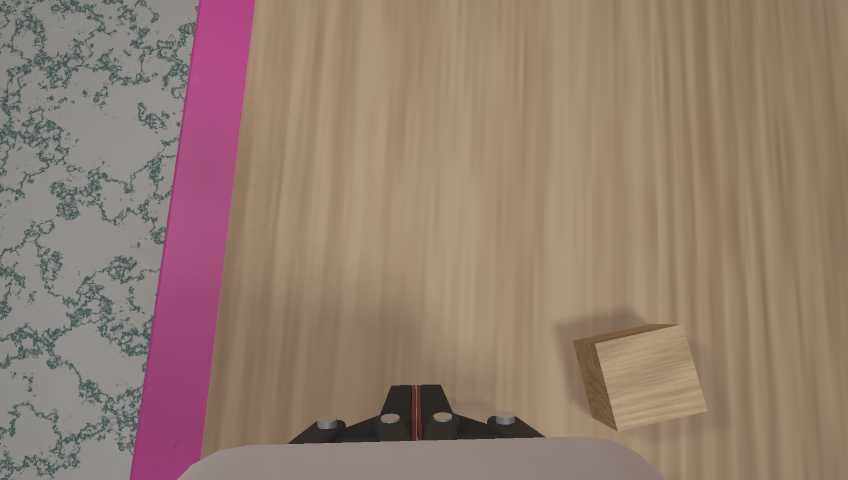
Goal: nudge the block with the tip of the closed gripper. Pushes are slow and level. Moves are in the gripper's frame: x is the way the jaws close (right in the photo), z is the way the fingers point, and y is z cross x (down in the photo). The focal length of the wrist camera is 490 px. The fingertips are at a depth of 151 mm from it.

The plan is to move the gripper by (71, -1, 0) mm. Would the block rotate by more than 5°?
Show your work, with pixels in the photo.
The push goes from (416, 423) to (643, 413).
In the photo, it goes mostly right.
The center of mass is at (635, 373). Projected to the push's height, it's at (642, 375).
The push's line passes below the center of mass.
Pushing right, below the center of mass, turns it counterclockwise.
Answer: Yes.

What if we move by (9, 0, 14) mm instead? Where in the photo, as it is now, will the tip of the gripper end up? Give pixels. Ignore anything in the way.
(443, 406)

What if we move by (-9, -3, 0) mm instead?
(387, 413)
